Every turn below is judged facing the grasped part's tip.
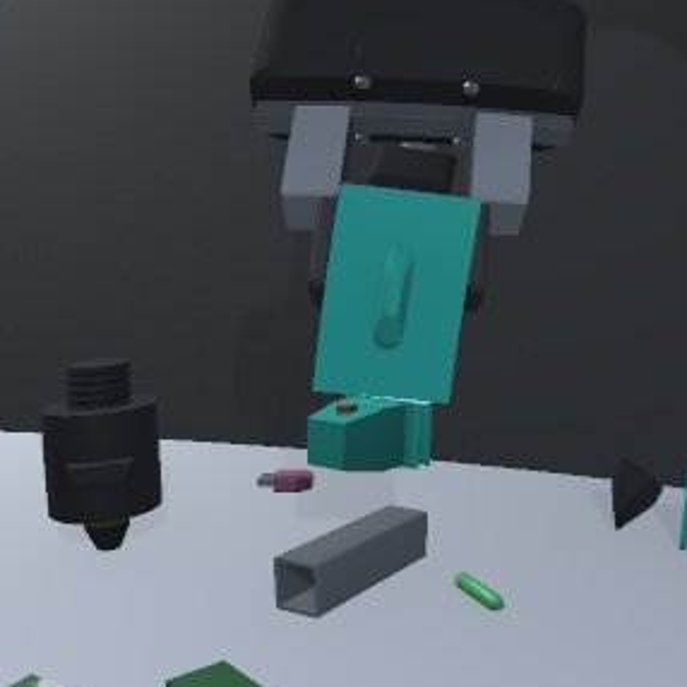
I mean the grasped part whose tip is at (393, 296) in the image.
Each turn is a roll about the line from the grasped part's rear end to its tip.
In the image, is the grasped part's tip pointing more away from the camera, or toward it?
toward

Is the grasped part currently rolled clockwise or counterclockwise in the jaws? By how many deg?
clockwise, 5°
